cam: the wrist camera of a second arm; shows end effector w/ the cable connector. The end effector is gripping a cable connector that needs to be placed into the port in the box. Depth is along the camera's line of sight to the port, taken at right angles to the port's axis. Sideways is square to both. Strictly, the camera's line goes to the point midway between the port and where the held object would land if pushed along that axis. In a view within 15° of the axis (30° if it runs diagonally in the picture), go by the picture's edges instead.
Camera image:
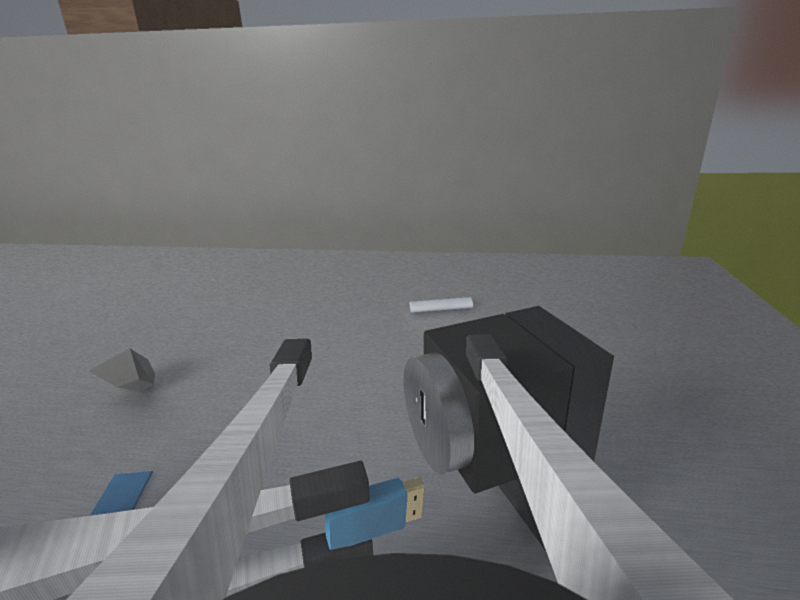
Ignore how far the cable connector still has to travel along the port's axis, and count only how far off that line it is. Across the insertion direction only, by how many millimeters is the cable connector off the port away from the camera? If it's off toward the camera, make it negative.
-27 mm

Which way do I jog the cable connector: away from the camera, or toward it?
away

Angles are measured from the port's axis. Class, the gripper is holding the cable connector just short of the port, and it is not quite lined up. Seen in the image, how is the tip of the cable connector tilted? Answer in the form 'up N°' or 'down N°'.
down 2.1°

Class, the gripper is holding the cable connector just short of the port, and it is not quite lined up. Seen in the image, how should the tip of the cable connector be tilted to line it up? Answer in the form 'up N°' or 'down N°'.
up 2.1°

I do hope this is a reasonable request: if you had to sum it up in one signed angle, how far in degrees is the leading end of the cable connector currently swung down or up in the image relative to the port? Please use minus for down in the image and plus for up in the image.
-2.1°

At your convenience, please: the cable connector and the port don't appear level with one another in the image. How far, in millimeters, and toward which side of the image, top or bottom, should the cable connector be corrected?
Toward the top, 29 mm
